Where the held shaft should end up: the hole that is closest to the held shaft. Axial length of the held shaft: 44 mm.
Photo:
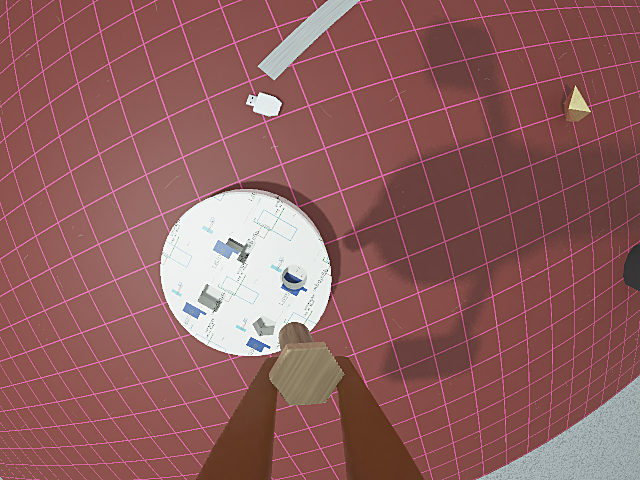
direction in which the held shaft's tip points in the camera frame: [-0.16, -0.09, 0.98]
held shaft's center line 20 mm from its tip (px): (299, 352)
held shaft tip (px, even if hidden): (293, 335)
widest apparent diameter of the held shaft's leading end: 24 px
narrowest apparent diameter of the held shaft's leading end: 22 px
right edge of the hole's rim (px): (307, 278)

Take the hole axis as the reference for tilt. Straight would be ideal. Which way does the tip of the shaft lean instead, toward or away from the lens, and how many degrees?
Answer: Away from the lens, 7°

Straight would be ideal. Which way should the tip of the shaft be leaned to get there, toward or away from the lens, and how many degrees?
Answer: Toward the lens, 7°

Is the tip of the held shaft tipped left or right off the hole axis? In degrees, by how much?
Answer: 7° left

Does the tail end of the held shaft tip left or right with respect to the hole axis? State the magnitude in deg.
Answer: 7° right
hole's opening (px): (294, 278)

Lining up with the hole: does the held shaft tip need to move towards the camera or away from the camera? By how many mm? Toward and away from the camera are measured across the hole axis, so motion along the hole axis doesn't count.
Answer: 0 mm
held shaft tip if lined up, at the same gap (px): (293, 335)
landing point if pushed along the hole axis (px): (294, 278)
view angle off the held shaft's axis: 22°
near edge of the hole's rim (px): (294, 265)
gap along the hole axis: 85 mm
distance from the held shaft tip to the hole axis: 0 mm
